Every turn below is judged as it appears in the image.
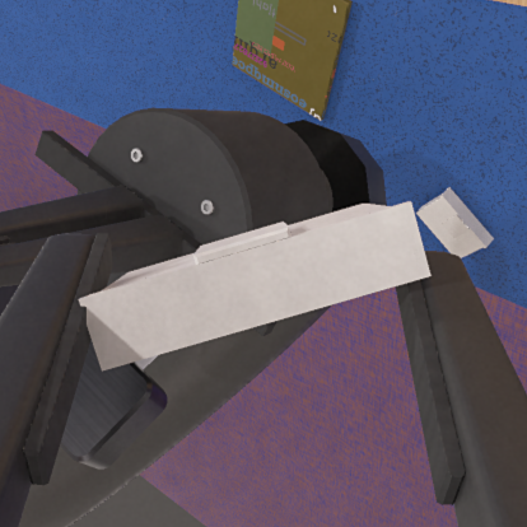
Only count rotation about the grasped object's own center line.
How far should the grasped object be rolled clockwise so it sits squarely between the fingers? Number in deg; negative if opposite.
+19
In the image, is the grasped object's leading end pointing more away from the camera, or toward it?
Away
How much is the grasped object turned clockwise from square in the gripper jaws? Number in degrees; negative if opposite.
-19
